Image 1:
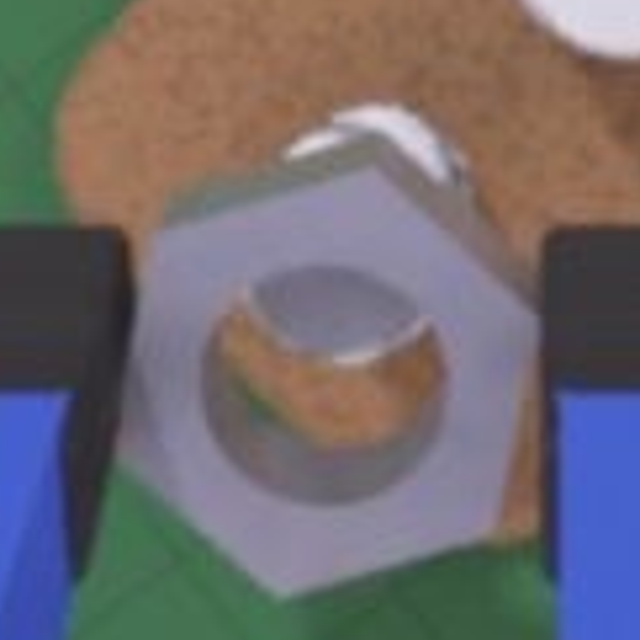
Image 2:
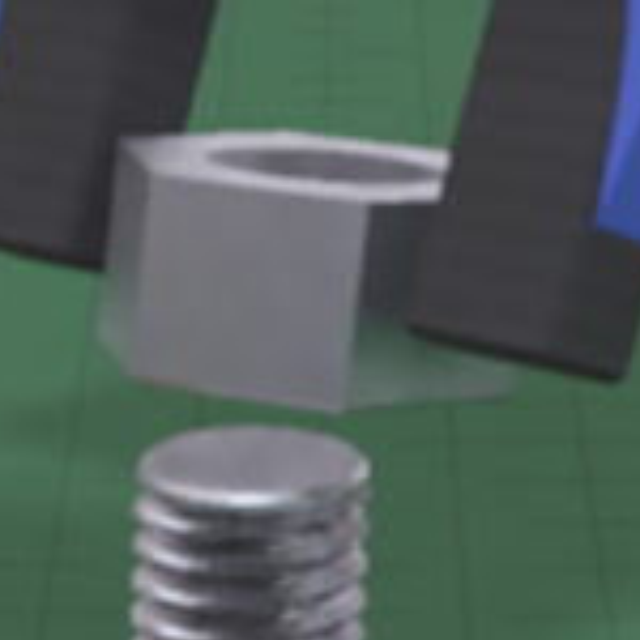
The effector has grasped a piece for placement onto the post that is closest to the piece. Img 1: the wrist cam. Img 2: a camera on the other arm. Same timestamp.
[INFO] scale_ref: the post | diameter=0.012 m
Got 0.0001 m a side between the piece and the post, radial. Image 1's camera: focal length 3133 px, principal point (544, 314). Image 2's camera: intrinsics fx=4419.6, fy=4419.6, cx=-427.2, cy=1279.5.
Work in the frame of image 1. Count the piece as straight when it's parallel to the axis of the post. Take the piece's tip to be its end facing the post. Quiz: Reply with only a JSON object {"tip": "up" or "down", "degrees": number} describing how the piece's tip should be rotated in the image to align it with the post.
{"tip": "down", "degrees": 8}

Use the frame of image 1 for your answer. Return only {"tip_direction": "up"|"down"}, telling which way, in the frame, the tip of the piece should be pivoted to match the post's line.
{"tip_direction": "down"}

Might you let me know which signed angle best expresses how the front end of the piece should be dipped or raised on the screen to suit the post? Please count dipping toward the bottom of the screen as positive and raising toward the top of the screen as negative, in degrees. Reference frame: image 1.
+8°

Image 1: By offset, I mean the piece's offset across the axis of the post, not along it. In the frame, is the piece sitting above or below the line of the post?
Below

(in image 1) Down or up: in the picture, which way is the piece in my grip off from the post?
down

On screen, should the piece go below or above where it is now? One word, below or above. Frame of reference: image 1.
above
